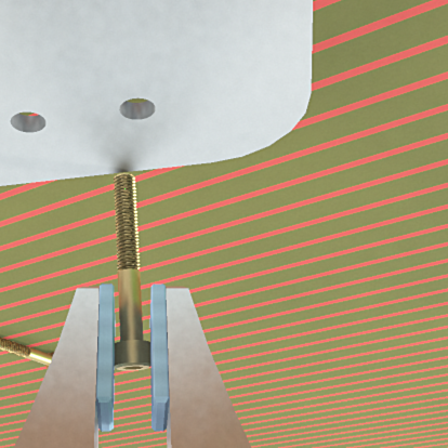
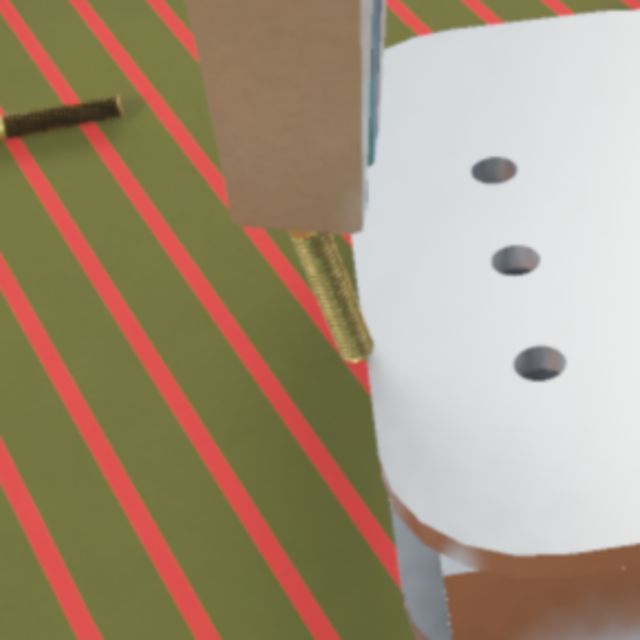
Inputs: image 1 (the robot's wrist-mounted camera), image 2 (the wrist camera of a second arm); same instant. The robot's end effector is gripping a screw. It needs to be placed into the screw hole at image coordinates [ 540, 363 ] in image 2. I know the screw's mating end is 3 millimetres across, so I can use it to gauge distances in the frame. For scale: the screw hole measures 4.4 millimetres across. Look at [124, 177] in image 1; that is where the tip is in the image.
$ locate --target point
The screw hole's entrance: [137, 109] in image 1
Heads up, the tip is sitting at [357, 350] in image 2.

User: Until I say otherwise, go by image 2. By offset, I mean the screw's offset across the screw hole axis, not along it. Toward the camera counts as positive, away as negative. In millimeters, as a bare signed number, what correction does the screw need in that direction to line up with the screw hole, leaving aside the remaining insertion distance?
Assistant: 3.8
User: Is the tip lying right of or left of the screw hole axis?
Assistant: left
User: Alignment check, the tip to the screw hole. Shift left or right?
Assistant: right
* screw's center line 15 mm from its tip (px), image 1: [129, 285]
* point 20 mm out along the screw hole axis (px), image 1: [141, 260]
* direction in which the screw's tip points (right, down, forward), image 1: [-0.05, -0.91, 0.42]
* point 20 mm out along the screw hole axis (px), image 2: [526, 159]
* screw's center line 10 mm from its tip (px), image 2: [320, 258]
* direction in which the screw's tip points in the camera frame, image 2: [0.20, 0.68, 0.71]
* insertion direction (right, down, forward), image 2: [0.03, 0.71, 0.70]
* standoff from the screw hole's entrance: 0.4 mm
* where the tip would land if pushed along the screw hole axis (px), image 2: [358, 353]
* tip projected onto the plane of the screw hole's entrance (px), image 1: [124, 174]
